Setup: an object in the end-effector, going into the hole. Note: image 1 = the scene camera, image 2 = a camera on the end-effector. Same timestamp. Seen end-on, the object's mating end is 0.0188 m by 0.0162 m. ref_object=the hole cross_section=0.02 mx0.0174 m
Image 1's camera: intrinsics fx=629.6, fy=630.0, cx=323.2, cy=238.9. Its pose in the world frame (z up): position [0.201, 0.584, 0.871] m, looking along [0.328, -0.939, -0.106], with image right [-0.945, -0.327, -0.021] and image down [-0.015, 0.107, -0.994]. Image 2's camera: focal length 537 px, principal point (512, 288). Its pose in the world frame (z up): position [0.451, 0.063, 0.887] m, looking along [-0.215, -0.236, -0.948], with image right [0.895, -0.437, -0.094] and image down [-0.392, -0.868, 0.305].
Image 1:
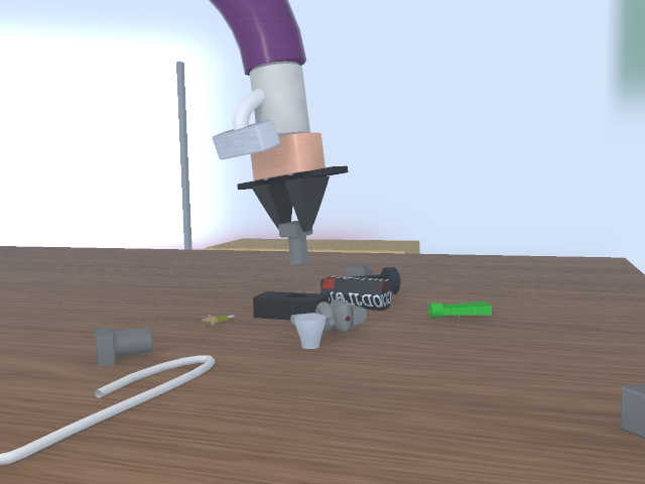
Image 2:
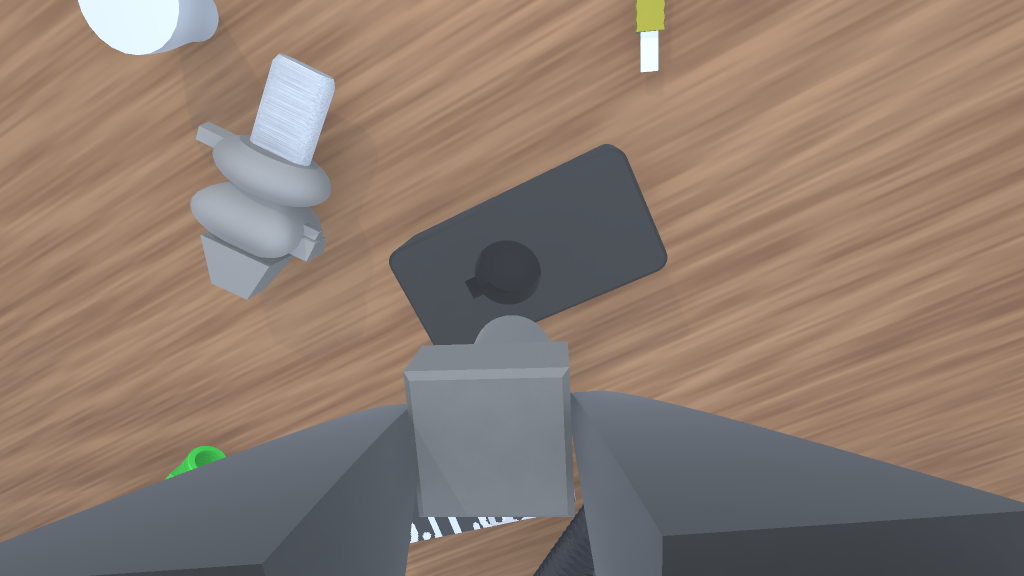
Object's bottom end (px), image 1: (299, 263)
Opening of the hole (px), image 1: (296, 295)
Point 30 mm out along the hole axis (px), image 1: (295, 264)
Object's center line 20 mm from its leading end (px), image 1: (297, 243)
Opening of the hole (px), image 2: (507, 273)
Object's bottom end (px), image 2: (513, 350)
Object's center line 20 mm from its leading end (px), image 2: (504, 389)
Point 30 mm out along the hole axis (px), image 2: (492, 313)
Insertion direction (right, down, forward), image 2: [0.09, -0.30, 0.95]
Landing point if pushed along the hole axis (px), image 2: (523, 304)
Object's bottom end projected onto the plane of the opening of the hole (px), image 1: (299, 293)
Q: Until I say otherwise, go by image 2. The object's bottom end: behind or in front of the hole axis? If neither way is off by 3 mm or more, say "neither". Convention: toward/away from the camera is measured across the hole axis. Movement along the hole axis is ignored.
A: Behind
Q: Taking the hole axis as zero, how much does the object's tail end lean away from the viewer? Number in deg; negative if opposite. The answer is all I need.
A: -5
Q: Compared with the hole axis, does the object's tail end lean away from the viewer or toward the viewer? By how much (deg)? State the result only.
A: 5° toward
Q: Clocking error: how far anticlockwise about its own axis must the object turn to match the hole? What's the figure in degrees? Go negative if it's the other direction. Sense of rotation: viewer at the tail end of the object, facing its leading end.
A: 22
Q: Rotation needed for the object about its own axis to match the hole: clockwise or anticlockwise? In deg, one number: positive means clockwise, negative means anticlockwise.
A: -22
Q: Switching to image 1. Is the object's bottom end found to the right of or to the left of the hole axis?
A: Right
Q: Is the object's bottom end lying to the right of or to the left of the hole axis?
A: Right
